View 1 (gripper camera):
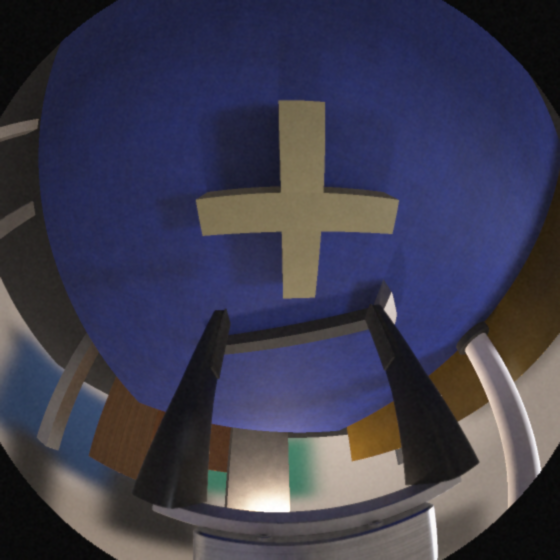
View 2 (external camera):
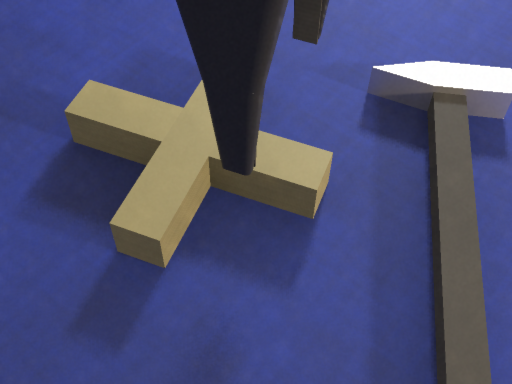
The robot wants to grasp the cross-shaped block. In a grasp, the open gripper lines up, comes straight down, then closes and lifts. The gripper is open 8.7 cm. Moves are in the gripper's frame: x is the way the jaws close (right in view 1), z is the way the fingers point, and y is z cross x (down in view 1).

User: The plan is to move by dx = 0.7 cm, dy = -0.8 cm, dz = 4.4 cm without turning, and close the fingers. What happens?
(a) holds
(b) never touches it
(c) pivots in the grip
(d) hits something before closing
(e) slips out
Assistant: b

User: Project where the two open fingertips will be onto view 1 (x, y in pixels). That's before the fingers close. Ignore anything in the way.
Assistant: (247, 266) and (358, 263)

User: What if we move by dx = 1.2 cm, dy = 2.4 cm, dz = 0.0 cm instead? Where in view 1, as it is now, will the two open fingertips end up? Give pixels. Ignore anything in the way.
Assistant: (252, 339) and (373, 333)

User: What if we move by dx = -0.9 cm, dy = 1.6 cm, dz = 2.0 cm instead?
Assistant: (226, 311) and (342, 308)

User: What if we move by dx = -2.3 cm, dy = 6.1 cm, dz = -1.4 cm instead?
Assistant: (215, 379) and (323, 379)

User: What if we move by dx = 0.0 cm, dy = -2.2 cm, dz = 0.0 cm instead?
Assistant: (221, 287) and (376, 283)
